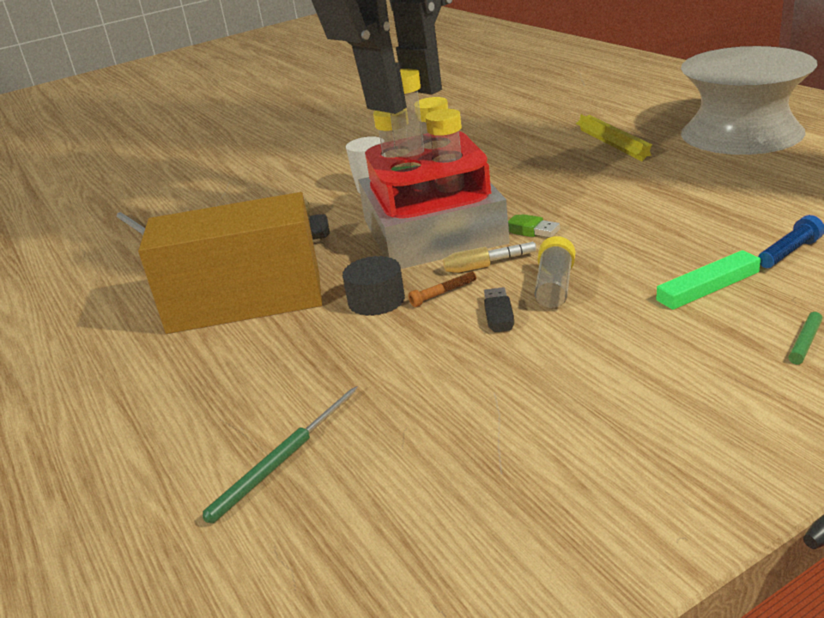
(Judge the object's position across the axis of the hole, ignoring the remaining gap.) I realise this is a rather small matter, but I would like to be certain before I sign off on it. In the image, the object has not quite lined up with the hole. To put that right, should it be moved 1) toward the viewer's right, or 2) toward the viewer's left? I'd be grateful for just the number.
2
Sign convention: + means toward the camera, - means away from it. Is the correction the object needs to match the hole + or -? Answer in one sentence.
The correction is -.
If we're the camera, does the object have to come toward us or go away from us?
away from us
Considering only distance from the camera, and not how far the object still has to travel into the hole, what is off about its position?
It is too close to the camera
